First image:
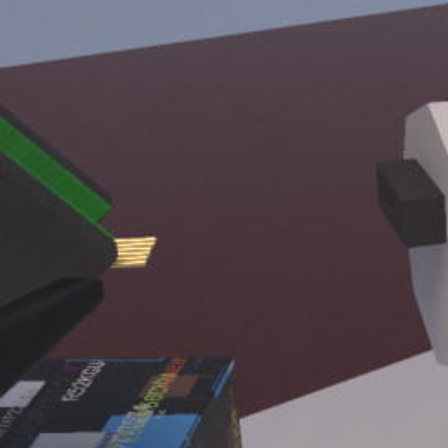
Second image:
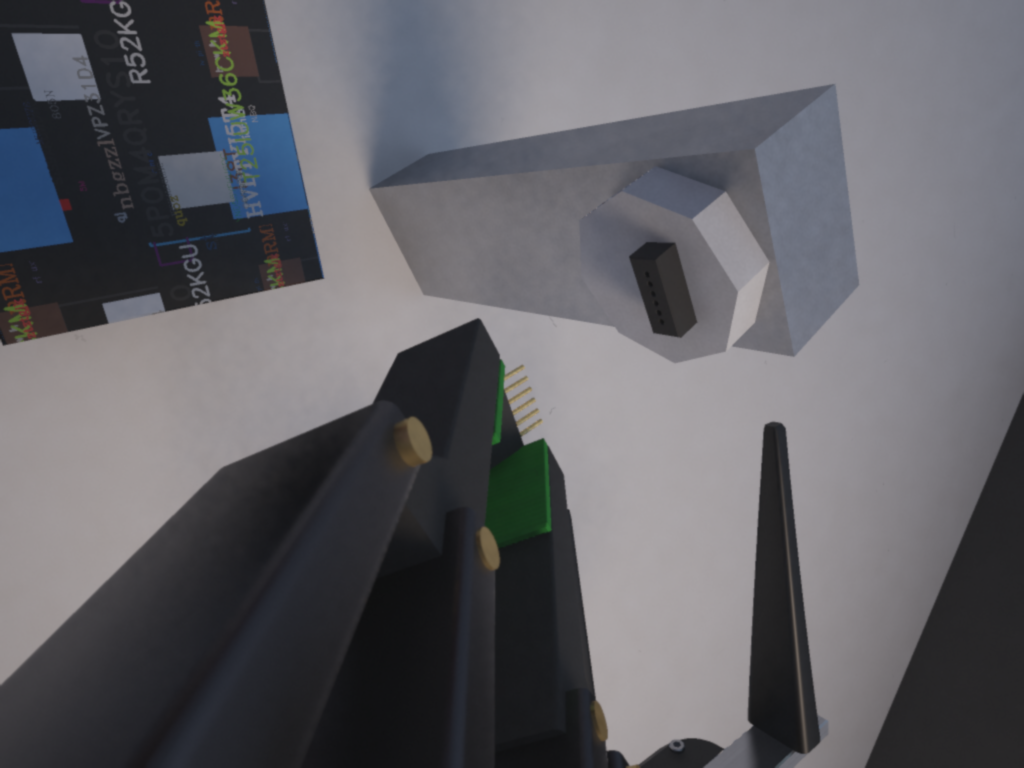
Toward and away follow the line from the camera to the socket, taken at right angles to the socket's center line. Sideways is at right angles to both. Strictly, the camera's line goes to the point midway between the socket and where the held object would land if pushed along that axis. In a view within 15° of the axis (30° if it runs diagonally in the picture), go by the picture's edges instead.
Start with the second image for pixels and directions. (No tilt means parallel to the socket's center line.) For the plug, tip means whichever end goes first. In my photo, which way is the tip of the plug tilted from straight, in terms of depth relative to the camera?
Away from the camera
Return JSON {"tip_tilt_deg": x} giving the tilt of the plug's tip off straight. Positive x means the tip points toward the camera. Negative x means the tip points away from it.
{"tip_tilt_deg": -6}
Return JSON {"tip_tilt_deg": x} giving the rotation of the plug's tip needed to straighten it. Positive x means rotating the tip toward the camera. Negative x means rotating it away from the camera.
{"tip_tilt_deg": 6}
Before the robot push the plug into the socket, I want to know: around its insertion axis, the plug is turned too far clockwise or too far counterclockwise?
Too far counterclockwise
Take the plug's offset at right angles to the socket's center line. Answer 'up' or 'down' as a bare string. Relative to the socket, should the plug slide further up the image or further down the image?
down
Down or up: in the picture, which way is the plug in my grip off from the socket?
up
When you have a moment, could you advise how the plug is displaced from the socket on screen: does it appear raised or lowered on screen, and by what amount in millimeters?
Raised, 1.8 mm
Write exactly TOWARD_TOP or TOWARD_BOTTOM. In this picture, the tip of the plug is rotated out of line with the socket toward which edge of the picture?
TOWARD_BOTTOM
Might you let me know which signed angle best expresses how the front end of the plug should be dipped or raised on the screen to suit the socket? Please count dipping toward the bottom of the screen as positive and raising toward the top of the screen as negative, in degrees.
-7°
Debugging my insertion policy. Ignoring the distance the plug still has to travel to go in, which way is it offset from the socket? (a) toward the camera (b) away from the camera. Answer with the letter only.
b
